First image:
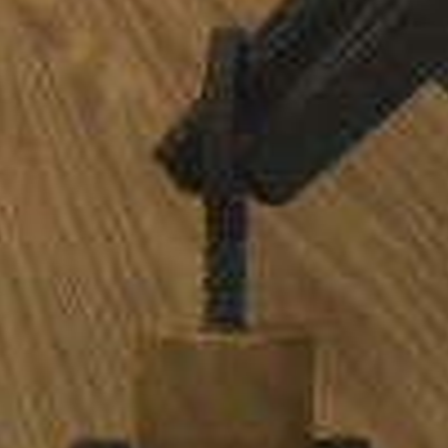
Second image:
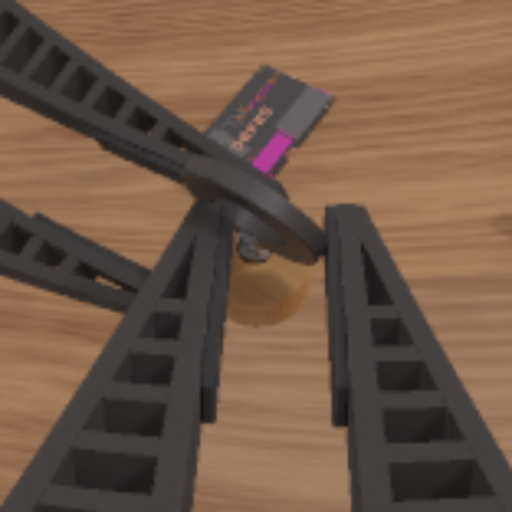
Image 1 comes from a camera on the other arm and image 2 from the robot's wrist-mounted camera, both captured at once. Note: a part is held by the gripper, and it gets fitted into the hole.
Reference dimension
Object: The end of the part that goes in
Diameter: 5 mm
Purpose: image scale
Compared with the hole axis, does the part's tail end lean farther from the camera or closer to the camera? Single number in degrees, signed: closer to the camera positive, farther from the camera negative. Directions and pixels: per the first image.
0
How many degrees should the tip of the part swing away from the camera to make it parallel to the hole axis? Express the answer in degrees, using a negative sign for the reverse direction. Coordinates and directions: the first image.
0
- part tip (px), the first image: (223, 326)
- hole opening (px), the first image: (224, 328)
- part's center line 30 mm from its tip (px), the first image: (229, 32)
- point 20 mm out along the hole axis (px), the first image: (229, 133)
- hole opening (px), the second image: (255, 247)
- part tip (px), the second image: (256, 246)
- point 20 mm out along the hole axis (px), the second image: (252, 213)
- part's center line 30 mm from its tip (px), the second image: (251, 191)
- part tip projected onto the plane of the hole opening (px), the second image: (256, 247)
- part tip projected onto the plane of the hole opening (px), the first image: (223, 328)
